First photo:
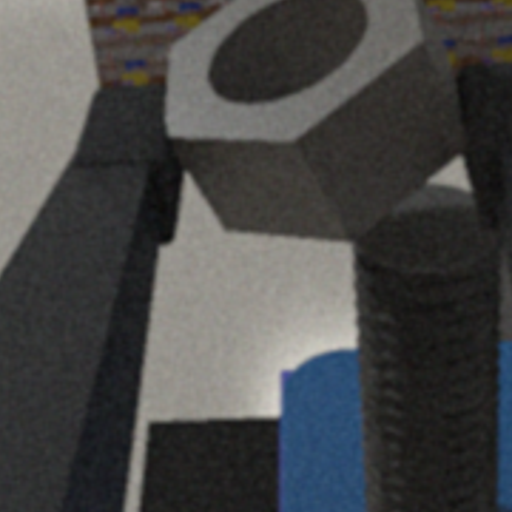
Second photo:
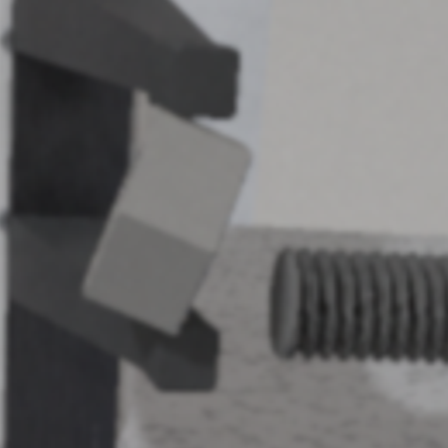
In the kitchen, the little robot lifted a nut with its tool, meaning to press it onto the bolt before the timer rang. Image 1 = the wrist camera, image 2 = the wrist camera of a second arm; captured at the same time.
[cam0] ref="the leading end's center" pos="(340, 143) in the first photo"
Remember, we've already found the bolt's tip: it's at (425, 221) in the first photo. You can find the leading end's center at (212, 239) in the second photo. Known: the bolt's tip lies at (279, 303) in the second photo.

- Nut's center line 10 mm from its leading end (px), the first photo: (301, 71)
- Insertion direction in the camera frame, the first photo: [0.10, 0.88, 0.46]
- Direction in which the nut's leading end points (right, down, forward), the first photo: [0.43, 0.74, 0.52]
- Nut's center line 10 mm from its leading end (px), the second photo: (145, 209)
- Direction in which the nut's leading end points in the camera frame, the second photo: [0.92, 0.37, 0.16]
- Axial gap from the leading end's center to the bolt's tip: 10 mm
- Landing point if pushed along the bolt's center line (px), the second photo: (284, 242)
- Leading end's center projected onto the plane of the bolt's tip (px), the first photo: (344, 225)
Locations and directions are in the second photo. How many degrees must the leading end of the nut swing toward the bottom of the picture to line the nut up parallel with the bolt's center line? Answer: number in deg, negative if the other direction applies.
-20.8
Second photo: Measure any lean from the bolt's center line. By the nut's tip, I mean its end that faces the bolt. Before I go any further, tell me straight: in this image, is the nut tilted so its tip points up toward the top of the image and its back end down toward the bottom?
No
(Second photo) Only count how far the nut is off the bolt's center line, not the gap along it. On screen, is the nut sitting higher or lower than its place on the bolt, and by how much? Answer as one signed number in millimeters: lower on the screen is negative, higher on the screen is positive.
+8 mm
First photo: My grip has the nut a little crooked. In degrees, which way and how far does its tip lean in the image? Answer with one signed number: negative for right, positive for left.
-19.2°
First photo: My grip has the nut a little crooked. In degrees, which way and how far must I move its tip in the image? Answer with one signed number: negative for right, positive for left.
19.2°
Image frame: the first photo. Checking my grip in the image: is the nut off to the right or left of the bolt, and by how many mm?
Left, 8 mm
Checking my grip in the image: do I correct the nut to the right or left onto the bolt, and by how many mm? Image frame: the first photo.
Right, 8 mm
